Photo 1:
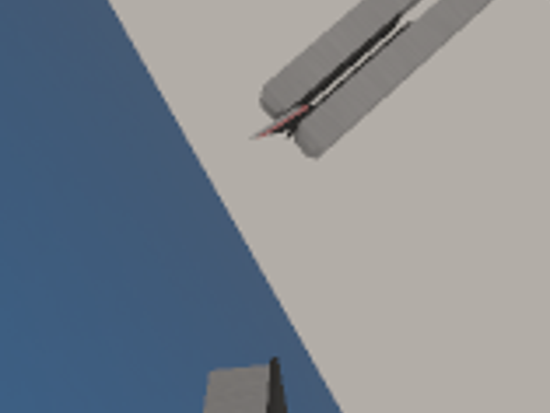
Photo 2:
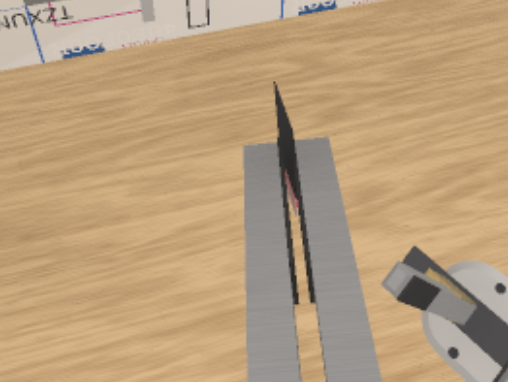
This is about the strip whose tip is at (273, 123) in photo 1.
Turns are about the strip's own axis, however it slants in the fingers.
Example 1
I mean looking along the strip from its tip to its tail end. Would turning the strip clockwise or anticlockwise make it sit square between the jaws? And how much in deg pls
anticlockwise, 12 degrees
